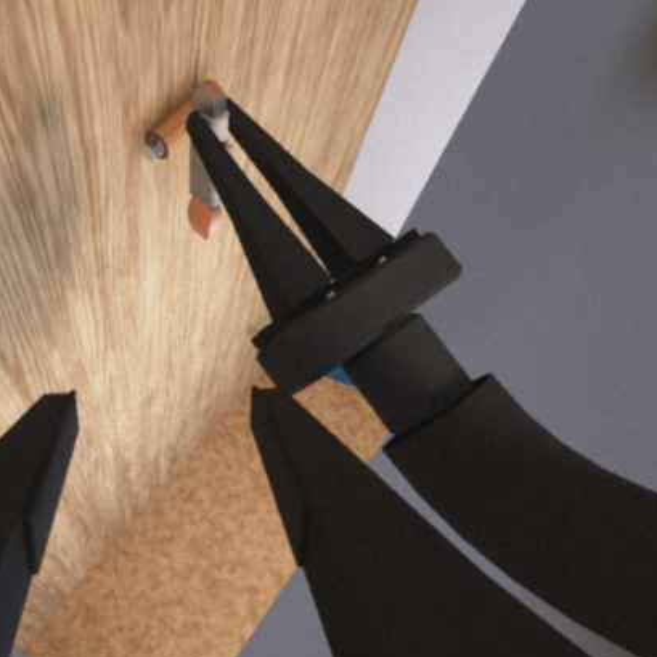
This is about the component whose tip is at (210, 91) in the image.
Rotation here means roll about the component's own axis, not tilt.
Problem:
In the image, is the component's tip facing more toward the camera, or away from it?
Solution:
Toward
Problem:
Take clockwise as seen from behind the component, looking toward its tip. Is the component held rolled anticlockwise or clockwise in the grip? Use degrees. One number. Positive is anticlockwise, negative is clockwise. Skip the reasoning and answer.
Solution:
-6
